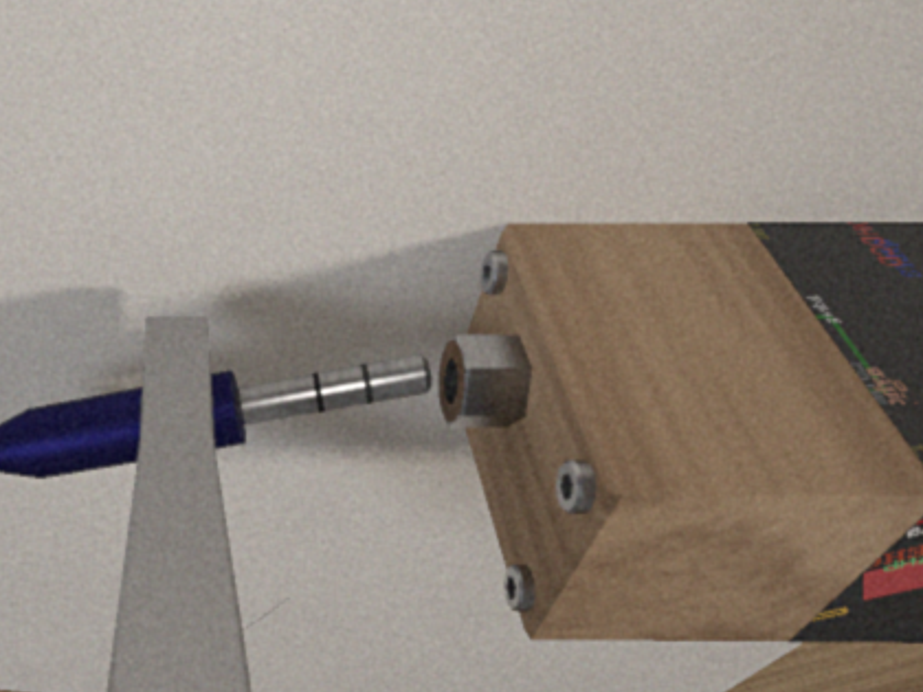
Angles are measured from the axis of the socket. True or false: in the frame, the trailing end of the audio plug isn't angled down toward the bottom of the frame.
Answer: False

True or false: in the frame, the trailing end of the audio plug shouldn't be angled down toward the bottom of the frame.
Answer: True

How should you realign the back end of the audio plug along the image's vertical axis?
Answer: Tilt it up

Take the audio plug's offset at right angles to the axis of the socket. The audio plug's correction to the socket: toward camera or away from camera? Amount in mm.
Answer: Toward camera, 2.4 mm.

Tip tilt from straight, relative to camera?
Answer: 10.8° toward the camera.

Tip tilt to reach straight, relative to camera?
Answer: 10.8° away from the camera.

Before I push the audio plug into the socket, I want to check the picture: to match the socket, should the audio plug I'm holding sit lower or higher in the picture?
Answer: lower

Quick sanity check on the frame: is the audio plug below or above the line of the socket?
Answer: Above
